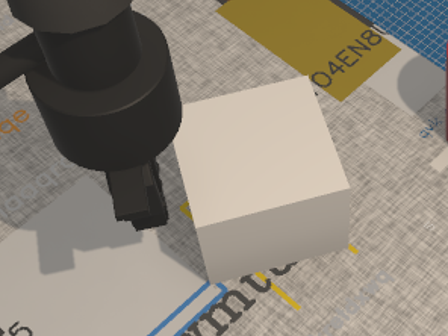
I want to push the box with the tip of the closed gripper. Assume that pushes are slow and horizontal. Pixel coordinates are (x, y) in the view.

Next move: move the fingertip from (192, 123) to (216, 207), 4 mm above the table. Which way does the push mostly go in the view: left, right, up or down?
down

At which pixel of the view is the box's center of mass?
(259, 180)

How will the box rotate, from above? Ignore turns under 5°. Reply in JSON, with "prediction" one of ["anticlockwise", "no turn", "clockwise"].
{"prediction": "anticlockwise"}
